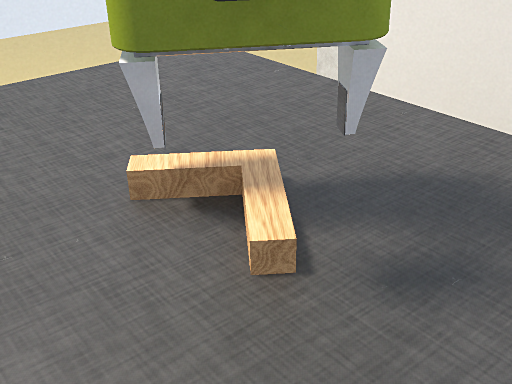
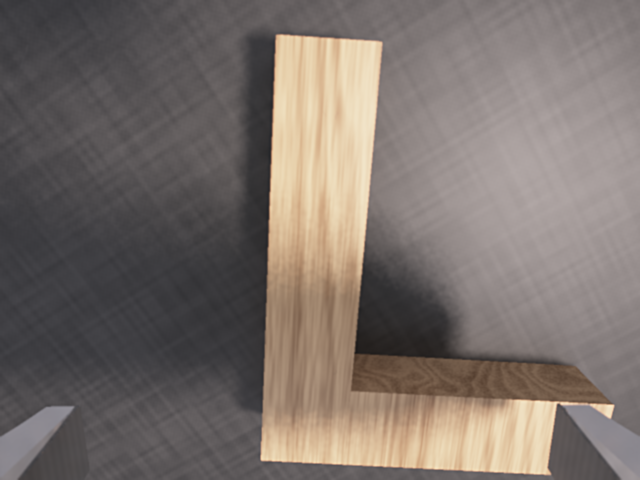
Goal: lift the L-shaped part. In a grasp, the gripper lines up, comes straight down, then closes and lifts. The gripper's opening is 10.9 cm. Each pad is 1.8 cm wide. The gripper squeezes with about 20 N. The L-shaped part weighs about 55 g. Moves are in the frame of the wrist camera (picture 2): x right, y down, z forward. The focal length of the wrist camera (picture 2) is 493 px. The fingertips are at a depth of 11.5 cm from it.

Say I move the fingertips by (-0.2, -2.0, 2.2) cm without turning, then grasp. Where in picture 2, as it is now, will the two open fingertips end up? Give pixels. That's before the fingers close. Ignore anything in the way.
(114, 333) and (505, 332)

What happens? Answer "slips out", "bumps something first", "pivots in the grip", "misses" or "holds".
holds
